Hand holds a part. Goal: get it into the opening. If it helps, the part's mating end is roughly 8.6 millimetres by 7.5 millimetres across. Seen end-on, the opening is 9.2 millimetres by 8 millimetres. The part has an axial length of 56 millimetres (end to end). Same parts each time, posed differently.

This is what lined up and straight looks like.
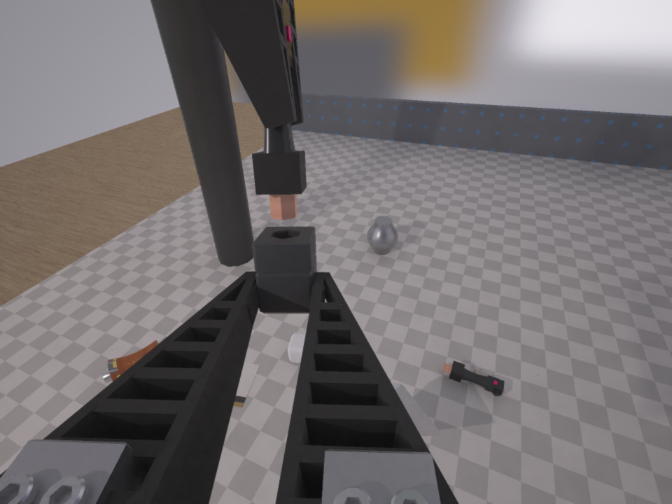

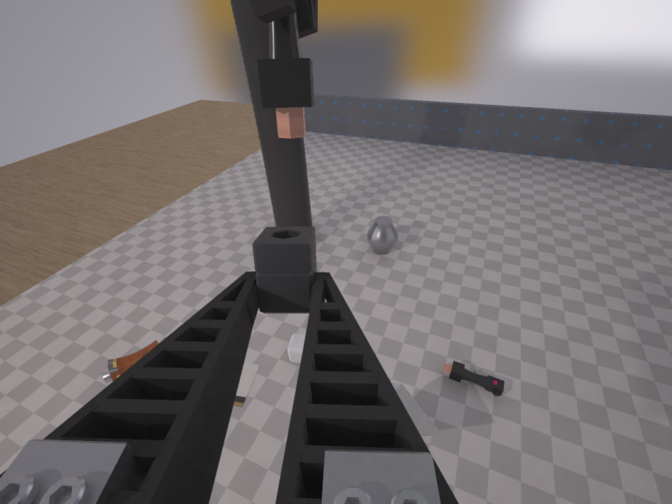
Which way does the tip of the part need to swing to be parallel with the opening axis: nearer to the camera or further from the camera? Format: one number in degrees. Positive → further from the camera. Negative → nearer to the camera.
-7
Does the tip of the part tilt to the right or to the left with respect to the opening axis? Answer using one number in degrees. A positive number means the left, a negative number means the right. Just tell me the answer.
-1
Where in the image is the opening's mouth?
(285, 234)
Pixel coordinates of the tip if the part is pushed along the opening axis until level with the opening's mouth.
(297, 232)

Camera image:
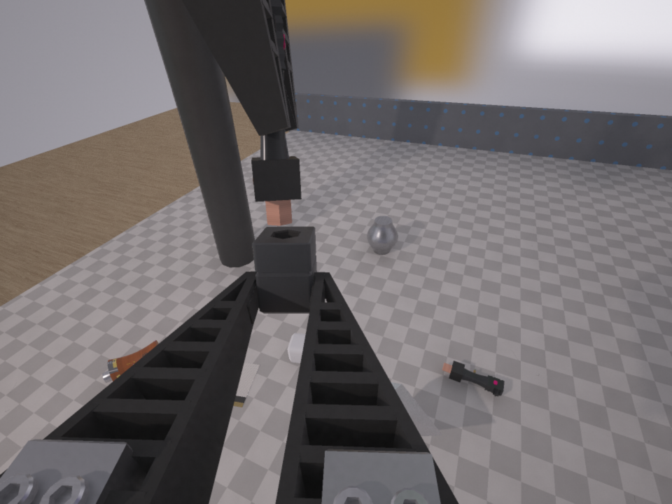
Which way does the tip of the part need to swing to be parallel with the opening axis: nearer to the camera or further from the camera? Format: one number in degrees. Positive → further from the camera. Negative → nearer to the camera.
0
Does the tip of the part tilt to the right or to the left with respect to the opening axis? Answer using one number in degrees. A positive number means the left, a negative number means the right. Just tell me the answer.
0
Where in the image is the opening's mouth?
(285, 234)
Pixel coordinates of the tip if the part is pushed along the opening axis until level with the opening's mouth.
(280, 234)

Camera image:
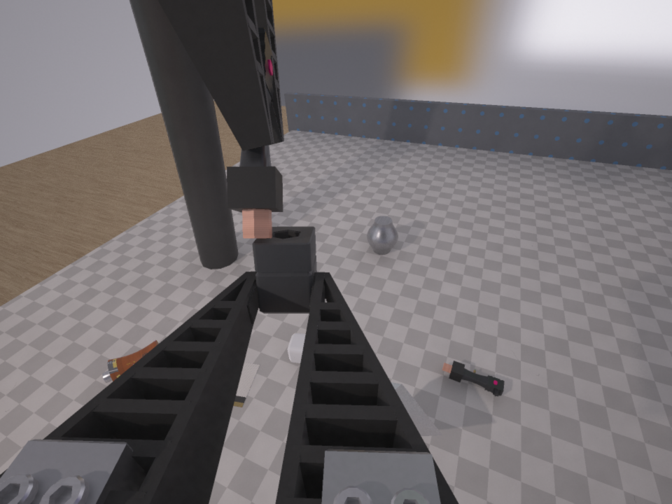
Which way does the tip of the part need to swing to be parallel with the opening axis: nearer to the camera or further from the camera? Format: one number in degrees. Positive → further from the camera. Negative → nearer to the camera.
17
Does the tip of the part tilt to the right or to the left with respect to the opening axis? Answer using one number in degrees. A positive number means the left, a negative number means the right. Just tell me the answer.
4
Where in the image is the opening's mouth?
(285, 234)
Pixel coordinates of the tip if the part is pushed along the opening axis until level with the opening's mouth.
(258, 242)

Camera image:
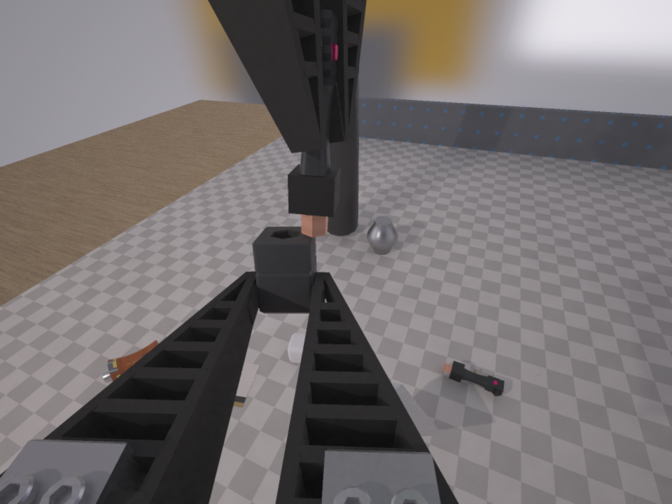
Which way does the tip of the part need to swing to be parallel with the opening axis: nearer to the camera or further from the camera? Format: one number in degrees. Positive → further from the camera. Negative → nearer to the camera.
-8
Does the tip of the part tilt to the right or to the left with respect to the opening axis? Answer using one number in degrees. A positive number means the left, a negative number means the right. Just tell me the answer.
2
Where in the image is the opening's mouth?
(285, 234)
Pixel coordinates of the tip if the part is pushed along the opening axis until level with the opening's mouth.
(314, 233)

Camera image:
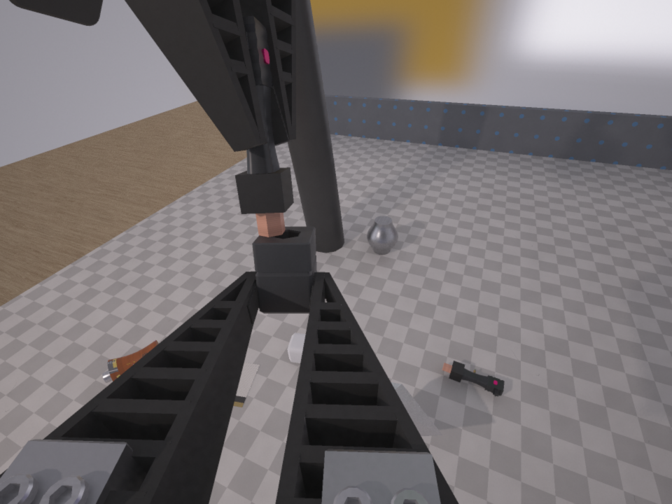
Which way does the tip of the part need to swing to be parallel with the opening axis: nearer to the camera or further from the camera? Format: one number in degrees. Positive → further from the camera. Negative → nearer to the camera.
-1
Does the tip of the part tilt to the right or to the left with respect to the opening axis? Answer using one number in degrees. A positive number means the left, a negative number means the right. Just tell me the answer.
-2
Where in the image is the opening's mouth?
(285, 234)
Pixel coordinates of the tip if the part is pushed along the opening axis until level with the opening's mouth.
(272, 234)

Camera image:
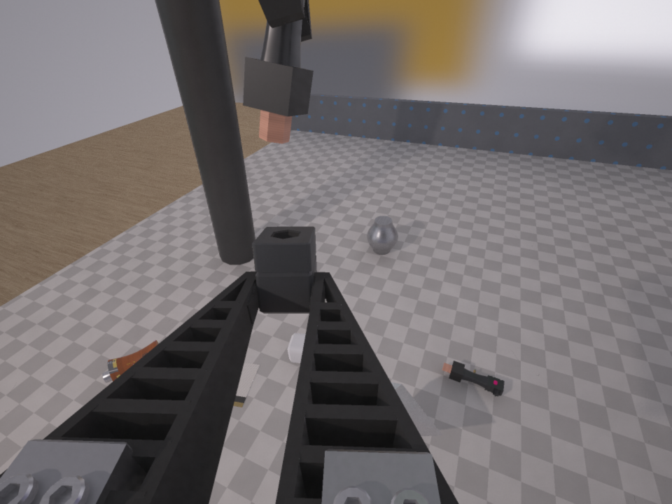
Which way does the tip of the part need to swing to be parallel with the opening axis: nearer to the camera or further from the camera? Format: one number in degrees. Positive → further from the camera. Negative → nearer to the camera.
-11
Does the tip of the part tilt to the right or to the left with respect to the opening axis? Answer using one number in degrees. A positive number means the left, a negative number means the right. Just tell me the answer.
10
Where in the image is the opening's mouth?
(285, 234)
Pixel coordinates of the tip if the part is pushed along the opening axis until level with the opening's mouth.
(281, 234)

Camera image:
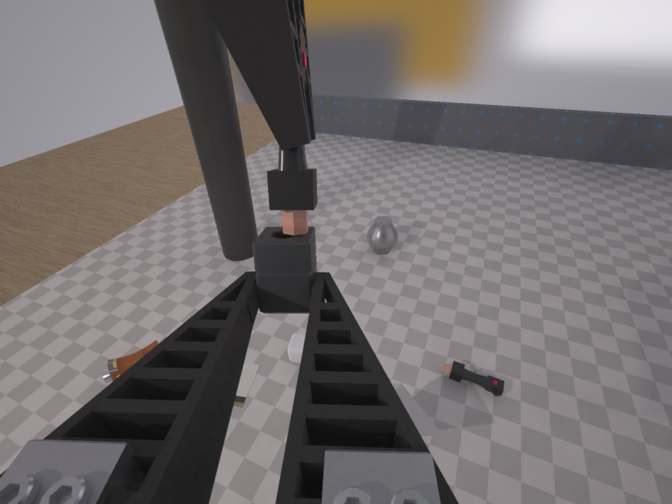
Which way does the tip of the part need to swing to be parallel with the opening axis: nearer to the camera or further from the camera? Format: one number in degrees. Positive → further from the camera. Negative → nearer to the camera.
3
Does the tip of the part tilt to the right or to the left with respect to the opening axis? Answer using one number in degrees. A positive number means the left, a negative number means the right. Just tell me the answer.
1
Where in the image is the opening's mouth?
(285, 234)
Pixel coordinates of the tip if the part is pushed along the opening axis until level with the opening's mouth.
(296, 233)
